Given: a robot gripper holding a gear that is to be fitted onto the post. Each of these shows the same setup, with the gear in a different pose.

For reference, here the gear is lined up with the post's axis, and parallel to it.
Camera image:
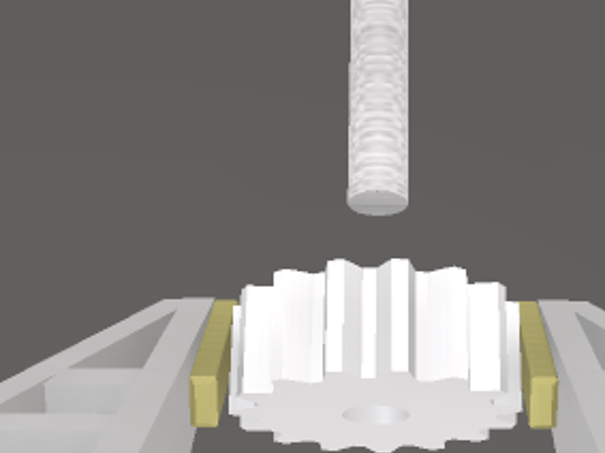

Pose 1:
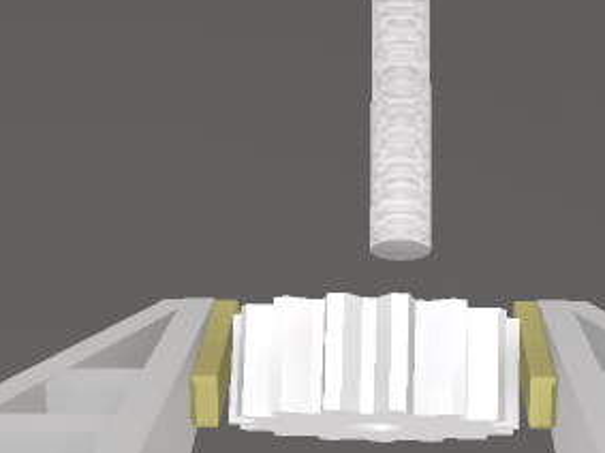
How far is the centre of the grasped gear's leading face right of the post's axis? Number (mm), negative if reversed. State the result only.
-1.9
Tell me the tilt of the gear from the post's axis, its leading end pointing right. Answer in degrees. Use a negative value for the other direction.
1
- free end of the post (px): x=400, y=250

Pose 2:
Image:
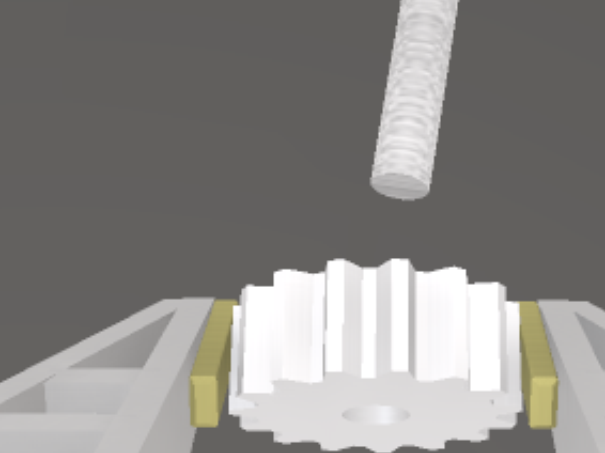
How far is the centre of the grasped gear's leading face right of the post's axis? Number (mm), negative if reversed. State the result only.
-0.2
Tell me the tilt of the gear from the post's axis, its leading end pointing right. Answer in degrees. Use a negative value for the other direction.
-8
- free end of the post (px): x=399, y=186

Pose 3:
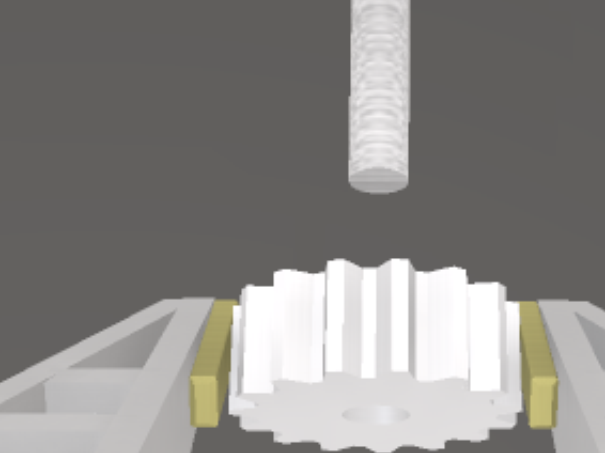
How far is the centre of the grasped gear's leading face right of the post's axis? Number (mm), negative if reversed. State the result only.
-0.1
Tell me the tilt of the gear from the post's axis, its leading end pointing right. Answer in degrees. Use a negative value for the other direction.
0
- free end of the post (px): x=378, y=180

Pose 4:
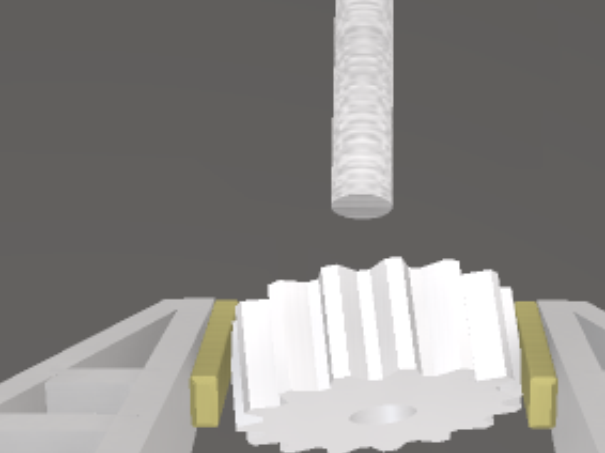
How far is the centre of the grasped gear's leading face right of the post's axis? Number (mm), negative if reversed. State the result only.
0.9
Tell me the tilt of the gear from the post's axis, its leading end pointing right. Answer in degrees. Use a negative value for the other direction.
-7
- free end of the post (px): x=361, y=206

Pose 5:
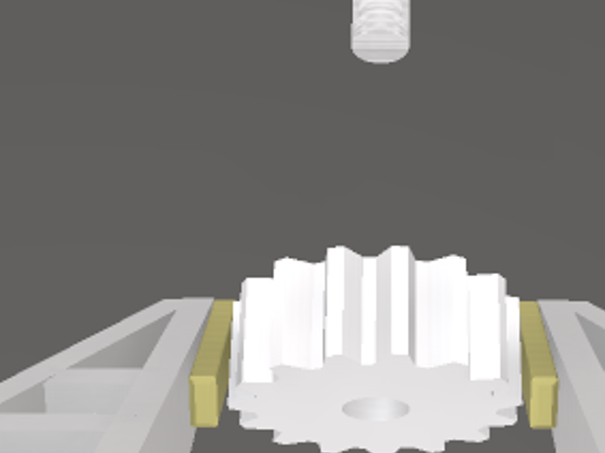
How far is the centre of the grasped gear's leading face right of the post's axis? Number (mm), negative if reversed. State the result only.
-0.1
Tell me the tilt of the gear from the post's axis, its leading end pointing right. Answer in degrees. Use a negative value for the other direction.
0
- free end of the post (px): x=380, y=47

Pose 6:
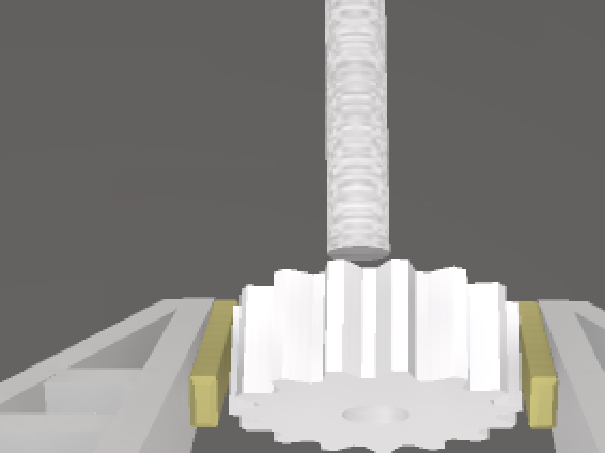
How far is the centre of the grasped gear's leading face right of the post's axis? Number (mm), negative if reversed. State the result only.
1.5
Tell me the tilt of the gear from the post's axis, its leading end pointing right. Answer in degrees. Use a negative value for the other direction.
1
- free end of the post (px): x=358, y=253

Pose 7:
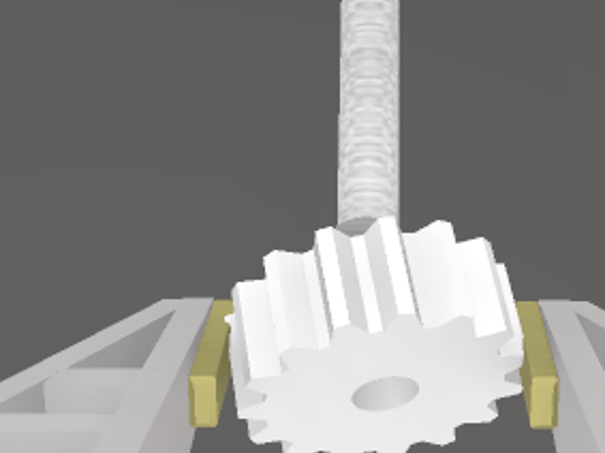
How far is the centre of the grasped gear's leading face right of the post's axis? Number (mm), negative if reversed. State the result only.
0.0
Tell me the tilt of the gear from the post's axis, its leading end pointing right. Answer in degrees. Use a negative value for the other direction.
-10
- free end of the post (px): x=367, y=229
